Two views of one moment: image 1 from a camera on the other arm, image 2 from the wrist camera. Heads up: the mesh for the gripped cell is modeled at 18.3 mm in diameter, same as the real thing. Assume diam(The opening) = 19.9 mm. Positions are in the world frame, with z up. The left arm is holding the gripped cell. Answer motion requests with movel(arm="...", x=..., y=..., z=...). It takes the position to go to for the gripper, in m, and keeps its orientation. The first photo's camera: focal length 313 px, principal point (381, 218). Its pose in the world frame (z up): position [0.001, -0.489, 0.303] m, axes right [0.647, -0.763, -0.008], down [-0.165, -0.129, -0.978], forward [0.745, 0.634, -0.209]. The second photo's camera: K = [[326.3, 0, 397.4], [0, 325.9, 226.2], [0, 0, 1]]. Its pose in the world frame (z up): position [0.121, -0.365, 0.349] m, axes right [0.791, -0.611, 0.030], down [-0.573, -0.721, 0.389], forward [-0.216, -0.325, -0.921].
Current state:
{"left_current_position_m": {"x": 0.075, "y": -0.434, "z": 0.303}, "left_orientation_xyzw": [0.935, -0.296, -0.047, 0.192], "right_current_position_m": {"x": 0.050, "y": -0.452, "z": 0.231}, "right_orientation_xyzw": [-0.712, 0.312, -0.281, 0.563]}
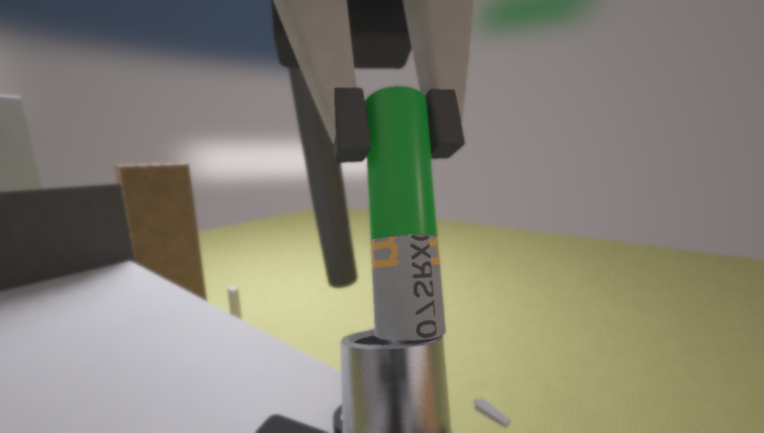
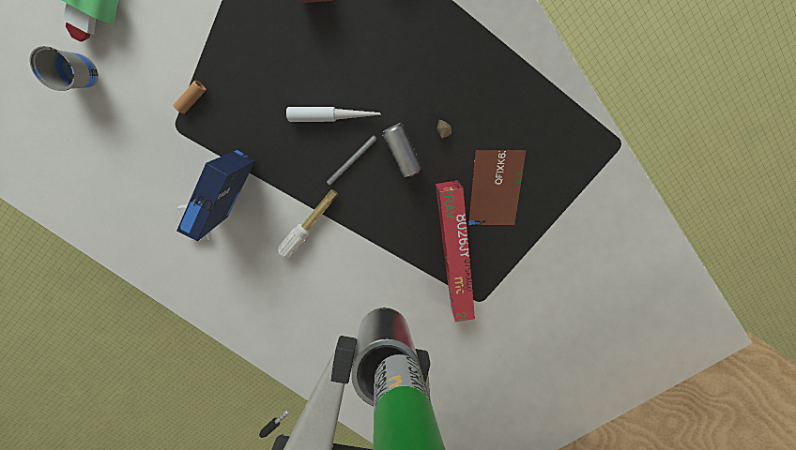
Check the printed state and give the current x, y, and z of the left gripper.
{"x": 0.075, "y": -0.434, "z": 0.303}
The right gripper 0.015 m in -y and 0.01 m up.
movel(arm="right", x=0.050, y=-0.467, z=0.241)
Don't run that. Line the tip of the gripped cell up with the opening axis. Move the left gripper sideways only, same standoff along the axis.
movel(arm="left", x=0.072, y=-0.430, z=0.303)
